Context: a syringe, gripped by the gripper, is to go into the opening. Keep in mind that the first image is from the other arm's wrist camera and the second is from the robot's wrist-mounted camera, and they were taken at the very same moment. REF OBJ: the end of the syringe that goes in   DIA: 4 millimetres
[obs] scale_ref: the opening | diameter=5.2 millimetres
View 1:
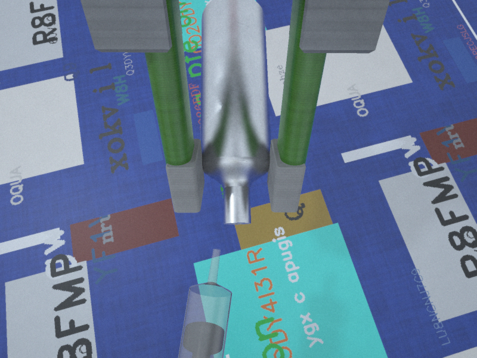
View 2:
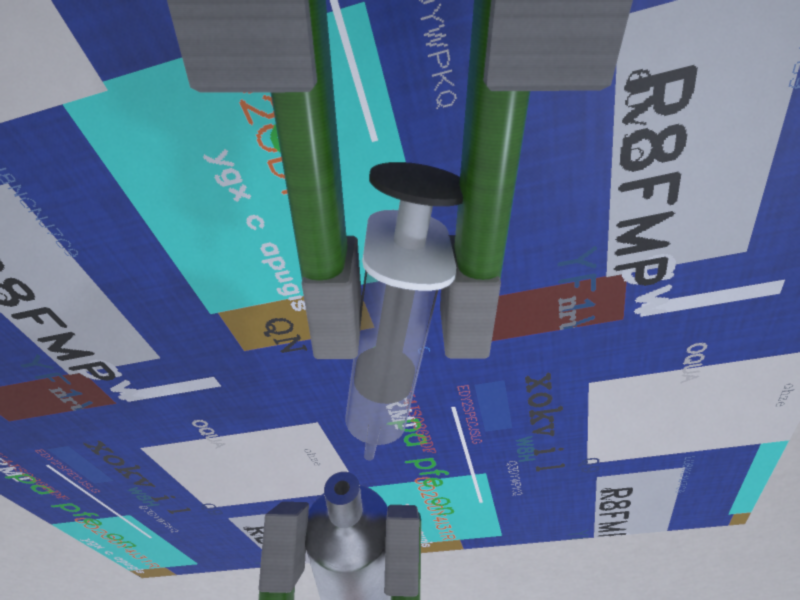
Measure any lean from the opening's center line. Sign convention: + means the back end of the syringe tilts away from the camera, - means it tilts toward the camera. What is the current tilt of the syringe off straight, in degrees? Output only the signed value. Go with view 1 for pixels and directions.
+5

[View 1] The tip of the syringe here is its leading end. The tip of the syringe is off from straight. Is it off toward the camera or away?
toward

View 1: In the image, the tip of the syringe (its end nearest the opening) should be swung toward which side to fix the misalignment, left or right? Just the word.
left

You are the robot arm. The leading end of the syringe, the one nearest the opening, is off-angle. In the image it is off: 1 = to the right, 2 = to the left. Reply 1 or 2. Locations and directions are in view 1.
1

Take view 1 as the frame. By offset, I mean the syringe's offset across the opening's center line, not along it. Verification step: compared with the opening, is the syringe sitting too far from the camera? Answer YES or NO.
YES

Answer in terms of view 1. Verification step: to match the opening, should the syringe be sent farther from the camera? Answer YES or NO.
NO

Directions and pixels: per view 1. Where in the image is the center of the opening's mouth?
[237, 223]

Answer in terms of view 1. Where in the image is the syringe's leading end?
[217, 249]

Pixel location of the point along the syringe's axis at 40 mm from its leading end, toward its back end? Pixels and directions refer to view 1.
[202, 347]

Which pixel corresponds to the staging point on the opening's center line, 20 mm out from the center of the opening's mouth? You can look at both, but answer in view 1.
[238, 272]

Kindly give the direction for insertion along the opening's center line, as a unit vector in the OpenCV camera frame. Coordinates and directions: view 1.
[-0.02, -0.97, 0.23]

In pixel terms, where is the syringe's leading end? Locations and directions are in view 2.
[368, 456]

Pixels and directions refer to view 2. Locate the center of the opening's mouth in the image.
[341, 487]

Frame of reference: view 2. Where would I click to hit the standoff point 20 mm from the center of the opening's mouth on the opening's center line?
[336, 452]

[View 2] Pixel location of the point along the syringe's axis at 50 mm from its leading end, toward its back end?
[391, 335]

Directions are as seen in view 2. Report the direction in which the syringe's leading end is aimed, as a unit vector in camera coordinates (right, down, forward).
[-0.16, 0.83, 0.54]

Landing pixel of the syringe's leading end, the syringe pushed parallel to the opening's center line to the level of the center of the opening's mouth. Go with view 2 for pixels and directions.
[370, 474]

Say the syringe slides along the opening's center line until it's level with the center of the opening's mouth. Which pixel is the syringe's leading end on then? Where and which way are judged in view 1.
[216, 224]

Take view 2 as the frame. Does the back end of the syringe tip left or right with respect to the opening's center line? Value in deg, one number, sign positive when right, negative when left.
10

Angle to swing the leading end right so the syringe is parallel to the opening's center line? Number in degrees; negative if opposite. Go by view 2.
10
